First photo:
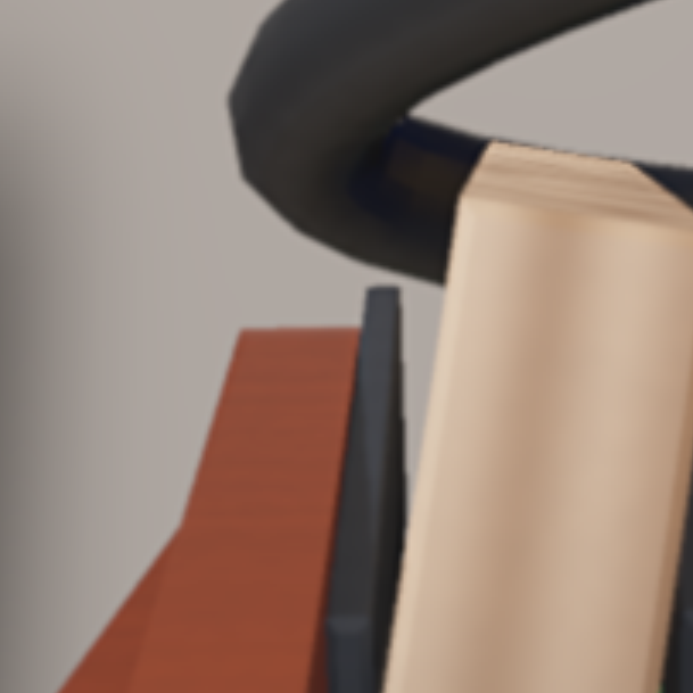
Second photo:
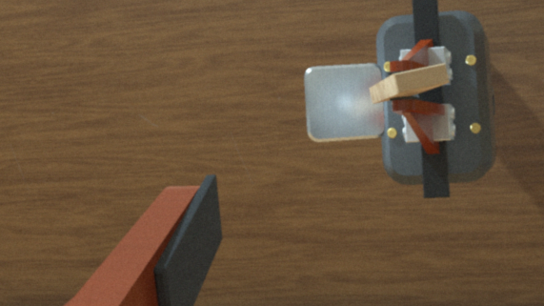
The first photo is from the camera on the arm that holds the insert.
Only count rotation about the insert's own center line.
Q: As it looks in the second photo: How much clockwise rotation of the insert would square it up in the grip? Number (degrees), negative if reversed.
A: 10
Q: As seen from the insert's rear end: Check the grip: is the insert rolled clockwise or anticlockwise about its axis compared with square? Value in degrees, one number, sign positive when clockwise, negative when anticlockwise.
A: 10
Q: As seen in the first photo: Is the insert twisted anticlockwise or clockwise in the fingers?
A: Clockwise
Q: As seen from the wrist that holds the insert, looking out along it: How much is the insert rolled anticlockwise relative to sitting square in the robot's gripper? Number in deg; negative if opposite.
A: -10
